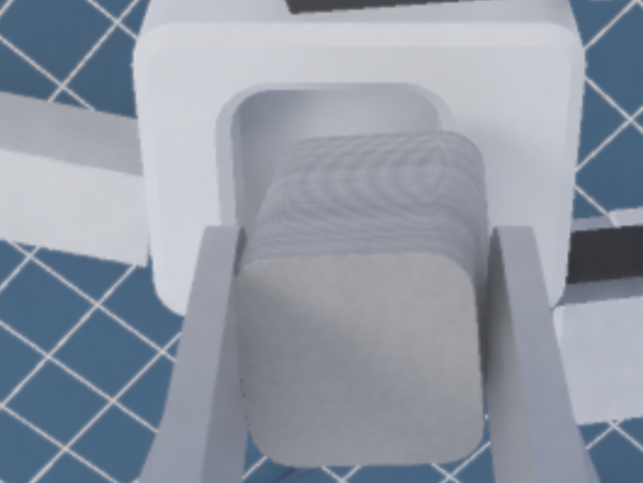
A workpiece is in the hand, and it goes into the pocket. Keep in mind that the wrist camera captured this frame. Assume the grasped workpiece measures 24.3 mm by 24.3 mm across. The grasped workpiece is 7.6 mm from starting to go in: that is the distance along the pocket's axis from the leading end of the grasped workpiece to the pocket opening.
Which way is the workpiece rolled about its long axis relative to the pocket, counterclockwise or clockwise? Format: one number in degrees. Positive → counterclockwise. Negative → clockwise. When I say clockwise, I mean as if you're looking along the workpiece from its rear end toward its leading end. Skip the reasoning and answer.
6

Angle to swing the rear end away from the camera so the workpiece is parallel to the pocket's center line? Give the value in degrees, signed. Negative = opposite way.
5

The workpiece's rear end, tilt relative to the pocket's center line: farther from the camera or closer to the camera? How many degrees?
Closer, 5°

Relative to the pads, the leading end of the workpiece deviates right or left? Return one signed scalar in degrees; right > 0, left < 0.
6

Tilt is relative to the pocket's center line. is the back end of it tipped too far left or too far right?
left

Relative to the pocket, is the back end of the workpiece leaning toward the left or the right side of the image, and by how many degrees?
Toward the left side, 6 degrees

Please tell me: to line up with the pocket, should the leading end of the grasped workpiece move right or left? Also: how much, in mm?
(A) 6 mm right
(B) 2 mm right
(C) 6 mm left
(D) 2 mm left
C

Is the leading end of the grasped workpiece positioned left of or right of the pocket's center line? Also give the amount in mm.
Right, 6 mm

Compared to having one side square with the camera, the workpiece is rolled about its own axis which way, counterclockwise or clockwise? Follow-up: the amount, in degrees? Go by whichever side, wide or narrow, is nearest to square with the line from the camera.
Counterclockwise, 16°

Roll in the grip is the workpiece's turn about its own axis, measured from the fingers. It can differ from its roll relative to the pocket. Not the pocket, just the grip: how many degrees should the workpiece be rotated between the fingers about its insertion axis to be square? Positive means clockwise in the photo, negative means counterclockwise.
6°

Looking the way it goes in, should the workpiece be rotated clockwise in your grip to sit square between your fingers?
Yes

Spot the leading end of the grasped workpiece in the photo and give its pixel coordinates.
(386, 228)

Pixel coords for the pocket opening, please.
(336, 190)

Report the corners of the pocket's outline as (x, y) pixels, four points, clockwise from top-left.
(226, 95), (444, 95), (438, 277), (238, 277)

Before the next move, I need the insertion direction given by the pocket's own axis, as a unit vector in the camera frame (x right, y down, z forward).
[0.00, -0.55, 0.83]

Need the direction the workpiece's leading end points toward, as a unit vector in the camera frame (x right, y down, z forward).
[0.10, -0.47, 0.88]

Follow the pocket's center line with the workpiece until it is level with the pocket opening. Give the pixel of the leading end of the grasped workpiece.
(385, 196)

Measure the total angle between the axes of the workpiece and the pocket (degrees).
8°
